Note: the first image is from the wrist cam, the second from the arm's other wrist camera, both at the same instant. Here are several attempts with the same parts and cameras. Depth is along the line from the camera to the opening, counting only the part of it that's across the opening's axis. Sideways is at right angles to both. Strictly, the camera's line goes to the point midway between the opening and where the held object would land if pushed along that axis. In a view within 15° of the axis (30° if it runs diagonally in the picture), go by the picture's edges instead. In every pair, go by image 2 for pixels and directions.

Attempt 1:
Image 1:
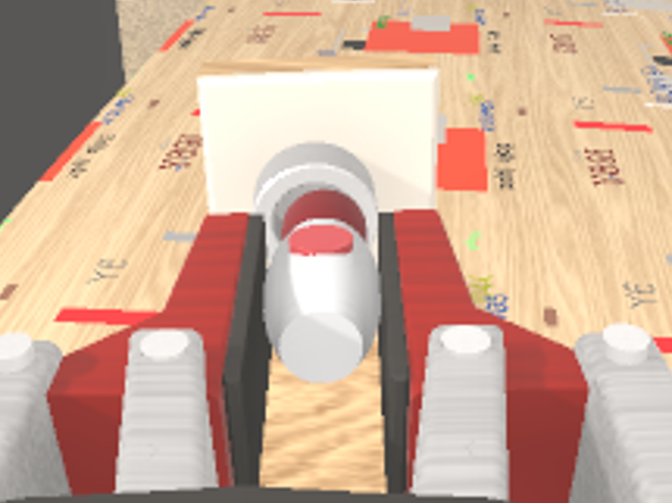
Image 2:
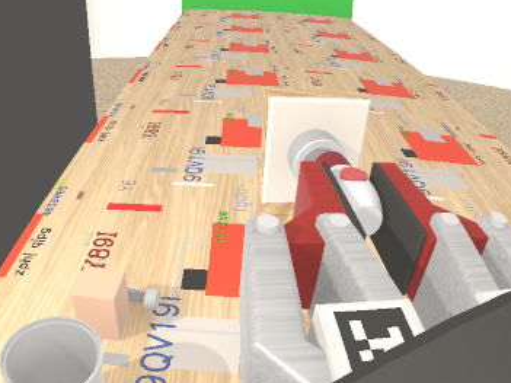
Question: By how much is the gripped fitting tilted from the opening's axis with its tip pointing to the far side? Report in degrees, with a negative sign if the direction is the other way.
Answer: 4
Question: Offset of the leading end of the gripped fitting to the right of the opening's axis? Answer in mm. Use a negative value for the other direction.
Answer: 2.0
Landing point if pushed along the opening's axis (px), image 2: (325, 160)

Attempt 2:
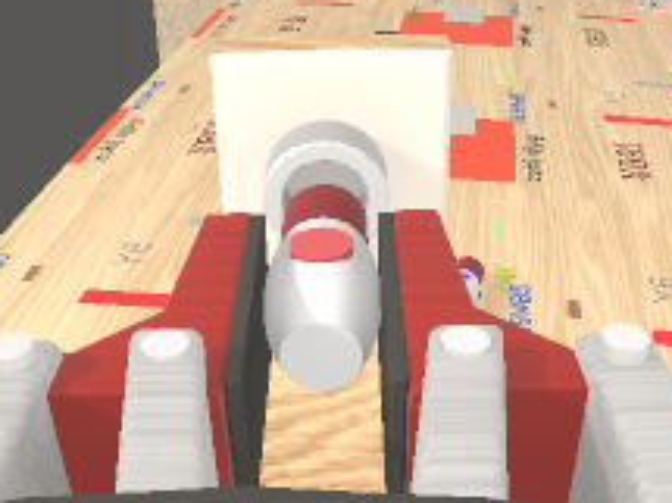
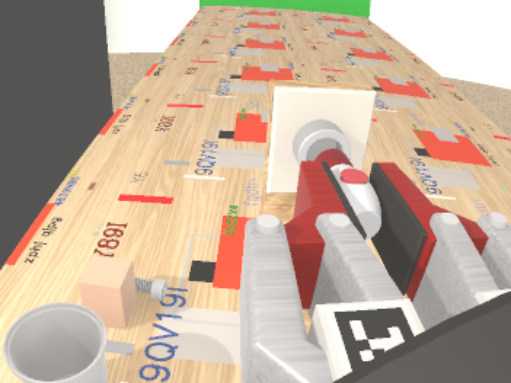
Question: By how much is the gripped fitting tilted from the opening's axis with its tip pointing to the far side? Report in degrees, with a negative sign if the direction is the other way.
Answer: 0
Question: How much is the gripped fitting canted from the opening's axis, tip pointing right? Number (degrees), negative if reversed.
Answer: 0
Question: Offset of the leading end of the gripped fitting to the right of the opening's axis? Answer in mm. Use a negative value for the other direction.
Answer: 0.0
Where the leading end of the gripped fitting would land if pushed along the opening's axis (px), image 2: (325, 155)

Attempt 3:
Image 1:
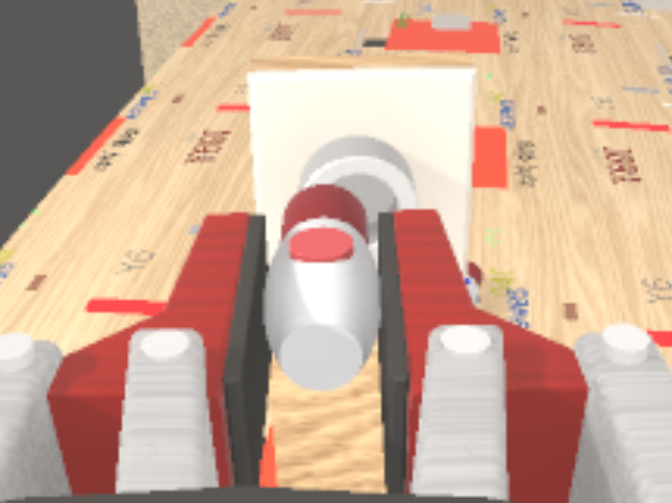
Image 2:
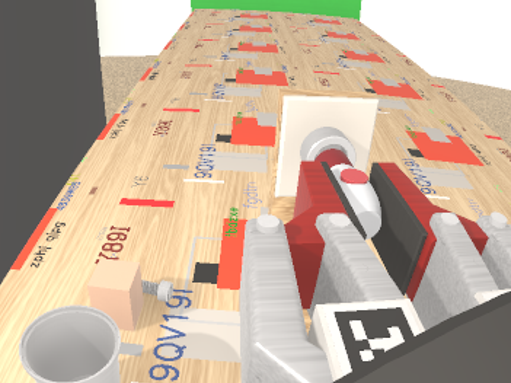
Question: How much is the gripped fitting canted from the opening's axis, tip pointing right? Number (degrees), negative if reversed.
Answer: 1
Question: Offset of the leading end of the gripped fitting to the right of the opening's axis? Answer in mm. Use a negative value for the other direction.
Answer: -1.0
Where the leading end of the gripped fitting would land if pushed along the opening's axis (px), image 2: (319, 148)
